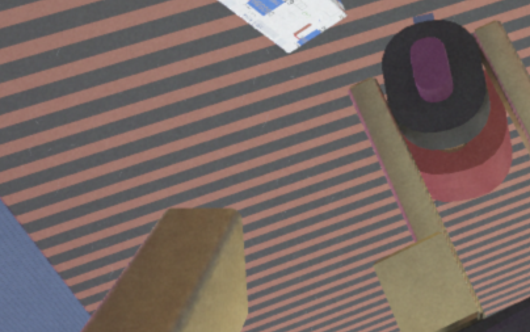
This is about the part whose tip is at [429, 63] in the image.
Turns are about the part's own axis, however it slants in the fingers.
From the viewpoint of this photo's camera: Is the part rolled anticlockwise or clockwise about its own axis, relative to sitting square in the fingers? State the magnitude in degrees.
13.7° clockwise

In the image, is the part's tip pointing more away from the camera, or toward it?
Toward

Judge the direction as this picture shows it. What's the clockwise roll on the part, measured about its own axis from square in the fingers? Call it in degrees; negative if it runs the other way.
+13.7

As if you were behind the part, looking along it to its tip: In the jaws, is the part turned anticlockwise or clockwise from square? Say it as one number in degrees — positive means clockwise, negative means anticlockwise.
-13.7
